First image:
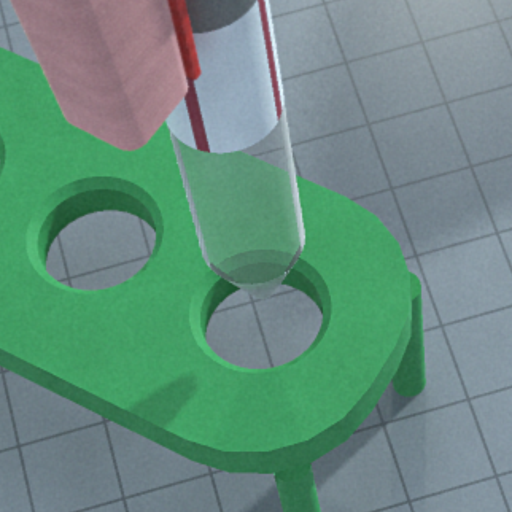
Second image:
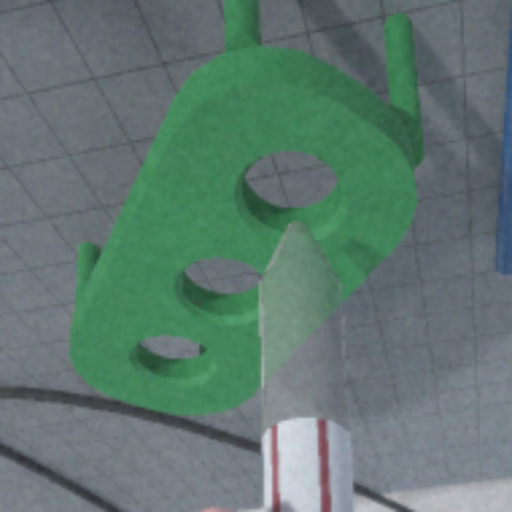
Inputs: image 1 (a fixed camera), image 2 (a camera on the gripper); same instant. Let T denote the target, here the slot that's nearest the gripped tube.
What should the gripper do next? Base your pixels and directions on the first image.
It's lined up and straight, so push it straight in.
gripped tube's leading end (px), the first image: (262, 288)
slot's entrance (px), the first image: (260, 310)
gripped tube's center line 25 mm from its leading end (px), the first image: (238, 171)
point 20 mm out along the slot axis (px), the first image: (240, 223)
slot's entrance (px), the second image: (292, 200)
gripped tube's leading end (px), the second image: (298, 228)
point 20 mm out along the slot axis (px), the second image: (296, 306)
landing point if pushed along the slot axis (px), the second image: (296, 195)
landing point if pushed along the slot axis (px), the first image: (268, 314)
